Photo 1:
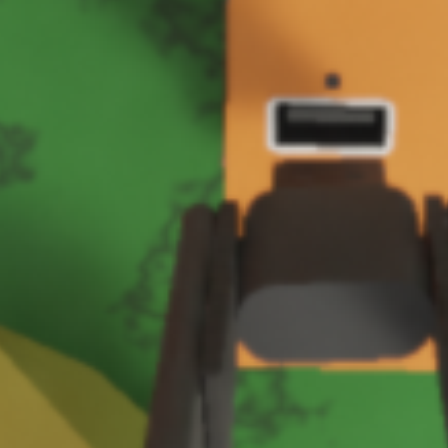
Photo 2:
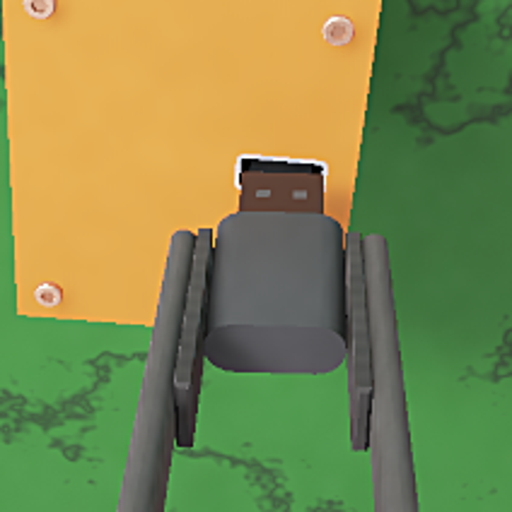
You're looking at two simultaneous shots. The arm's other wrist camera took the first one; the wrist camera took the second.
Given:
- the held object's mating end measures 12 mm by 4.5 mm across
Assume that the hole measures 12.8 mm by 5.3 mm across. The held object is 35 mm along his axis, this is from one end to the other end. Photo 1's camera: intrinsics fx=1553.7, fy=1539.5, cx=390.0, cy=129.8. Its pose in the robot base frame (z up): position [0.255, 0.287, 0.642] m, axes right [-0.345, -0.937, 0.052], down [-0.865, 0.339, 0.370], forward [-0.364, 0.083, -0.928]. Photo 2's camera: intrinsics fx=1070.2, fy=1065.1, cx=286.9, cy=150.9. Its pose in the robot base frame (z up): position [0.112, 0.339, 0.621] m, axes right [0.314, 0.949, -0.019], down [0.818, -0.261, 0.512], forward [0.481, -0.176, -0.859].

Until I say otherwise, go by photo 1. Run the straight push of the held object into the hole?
No. Tilt the held object's rear end 2 degrees to the far side, pivoting on its tip. Twist it 4 degrees clockwise, as seen from its rear end. Shift the held object 3.0 mm to the near side. Then guide it straight in.
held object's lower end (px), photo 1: (328, 176)
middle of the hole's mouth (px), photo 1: (330, 126)
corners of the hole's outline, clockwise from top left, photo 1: (273, 102), (389, 106), (386, 149), (272, 145)
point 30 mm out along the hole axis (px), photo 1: (335, 242)
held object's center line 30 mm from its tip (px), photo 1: (334, 297)
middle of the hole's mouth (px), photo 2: (280, 175)
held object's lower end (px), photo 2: (282, 184)
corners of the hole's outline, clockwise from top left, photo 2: (240, 157), (323, 164), (320, 193), (238, 186)
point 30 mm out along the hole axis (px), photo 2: (275, 296)
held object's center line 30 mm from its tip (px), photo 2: (276, 321)
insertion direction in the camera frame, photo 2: [0.02, -0.51, 0.86]
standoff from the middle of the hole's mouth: 7.3 mm
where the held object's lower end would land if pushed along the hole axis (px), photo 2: (283, 159)
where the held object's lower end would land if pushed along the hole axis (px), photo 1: (328, 151)
